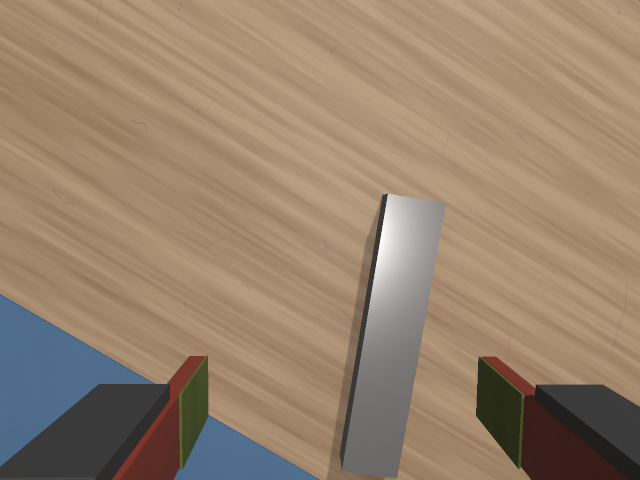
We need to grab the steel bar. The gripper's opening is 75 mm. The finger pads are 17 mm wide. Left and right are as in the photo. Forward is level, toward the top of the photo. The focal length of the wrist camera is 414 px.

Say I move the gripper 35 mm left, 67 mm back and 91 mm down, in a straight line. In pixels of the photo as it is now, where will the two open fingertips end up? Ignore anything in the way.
[184, 437] and [332, 437]

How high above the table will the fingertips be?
-6 mm

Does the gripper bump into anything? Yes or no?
Yes
